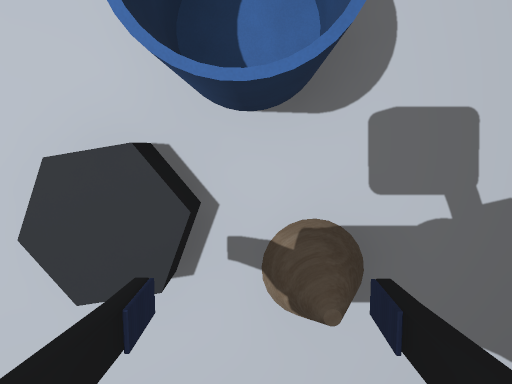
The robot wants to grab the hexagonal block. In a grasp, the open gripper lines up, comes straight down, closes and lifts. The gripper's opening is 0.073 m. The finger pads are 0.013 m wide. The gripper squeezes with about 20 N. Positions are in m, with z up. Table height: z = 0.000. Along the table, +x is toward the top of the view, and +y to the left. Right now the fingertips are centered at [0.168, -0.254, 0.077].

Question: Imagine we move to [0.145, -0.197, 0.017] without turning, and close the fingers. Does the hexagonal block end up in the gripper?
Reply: No.

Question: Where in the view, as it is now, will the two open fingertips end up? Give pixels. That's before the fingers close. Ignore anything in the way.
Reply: [74, 294] and [219, 294]

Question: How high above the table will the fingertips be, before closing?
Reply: 0.017 m

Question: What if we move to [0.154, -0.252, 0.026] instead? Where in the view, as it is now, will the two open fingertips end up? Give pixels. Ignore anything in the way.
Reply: [180, 282] and [334, 283]

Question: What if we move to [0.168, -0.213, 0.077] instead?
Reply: [35, 294] and [248, 295]

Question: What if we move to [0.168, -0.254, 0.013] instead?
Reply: [189, 246] and [334, 247]

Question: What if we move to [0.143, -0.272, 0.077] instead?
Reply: [208, 364] and [419, 365]
